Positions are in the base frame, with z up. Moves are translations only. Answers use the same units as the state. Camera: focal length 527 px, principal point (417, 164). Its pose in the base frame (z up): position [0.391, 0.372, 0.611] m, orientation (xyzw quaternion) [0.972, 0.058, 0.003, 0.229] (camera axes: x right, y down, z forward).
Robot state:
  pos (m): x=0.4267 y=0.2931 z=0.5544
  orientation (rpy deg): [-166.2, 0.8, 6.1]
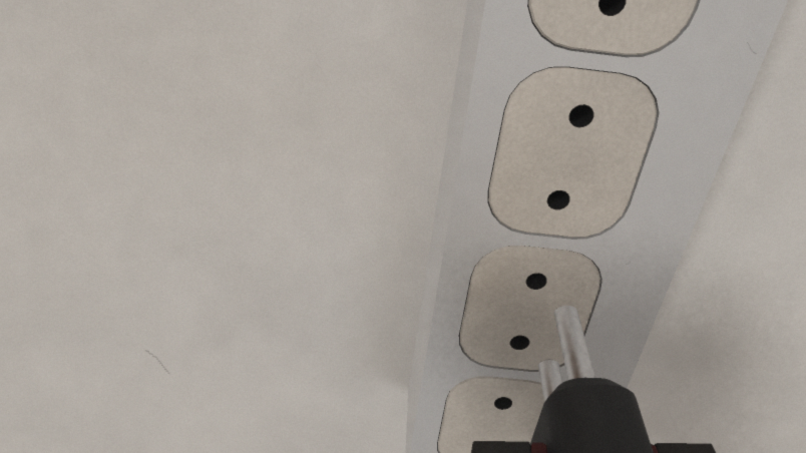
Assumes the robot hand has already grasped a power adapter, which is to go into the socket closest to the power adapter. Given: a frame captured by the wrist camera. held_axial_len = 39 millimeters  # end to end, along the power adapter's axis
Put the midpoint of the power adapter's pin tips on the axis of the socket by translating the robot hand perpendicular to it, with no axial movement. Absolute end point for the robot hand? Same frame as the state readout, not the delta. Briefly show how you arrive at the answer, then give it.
Now at x=0.4267 y=0.2931 z=0.5544
Move by x=-0.0007 y=-0.0096 z=0.0000
x: 0.4267 - 0.0007 = 0.4260
y: 0.2931 - 0.0096 = 0.2835
z: 0.5544 + 0.0000 = 0.5544
=> x=0.4260 y=0.2835 z=0.5544
